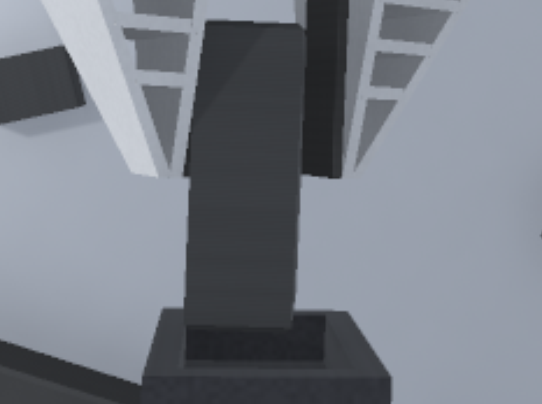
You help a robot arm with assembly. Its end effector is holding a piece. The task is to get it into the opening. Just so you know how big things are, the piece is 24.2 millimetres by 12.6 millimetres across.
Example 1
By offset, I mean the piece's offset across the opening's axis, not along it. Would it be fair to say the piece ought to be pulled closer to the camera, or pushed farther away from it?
pulled

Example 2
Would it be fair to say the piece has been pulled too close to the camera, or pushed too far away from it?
pushed

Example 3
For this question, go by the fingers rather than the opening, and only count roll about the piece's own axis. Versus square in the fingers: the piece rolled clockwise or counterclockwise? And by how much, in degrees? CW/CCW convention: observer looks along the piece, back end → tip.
Clockwise, 32°

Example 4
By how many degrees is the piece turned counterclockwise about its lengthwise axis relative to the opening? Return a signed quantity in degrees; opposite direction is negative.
-6

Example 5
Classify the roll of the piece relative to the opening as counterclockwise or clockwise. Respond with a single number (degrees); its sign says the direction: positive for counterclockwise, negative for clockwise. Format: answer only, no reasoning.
-6

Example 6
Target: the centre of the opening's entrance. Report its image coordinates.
[261, 338]

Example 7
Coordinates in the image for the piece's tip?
[244, 312]

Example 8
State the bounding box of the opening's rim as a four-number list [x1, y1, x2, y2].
[178, 313, 355, 369]

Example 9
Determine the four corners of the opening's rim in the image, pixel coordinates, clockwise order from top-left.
[187, 313], [325, 315], [355, 369], [178, 368]

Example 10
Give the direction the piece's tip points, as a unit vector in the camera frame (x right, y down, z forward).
[-0.04, 1.00, 0.00]

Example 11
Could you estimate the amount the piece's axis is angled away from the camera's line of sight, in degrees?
79°

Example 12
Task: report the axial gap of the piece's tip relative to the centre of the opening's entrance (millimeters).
2.7 mm

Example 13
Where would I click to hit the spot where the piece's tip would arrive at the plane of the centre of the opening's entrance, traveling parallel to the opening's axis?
[243, 333]
